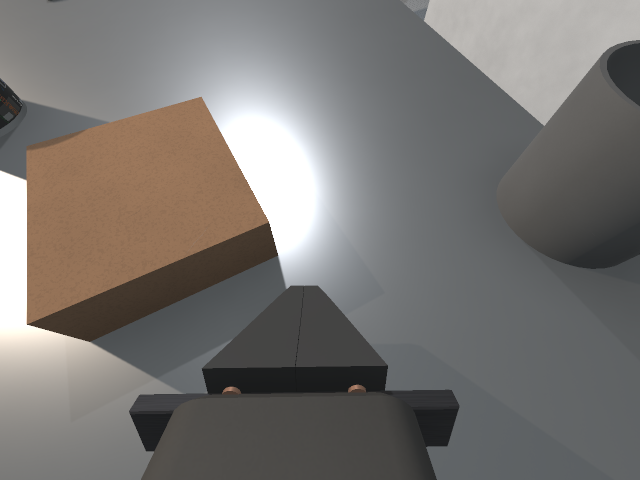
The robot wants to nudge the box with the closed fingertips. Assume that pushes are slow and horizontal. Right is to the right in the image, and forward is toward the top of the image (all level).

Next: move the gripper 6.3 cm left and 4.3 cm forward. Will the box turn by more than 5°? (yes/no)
no
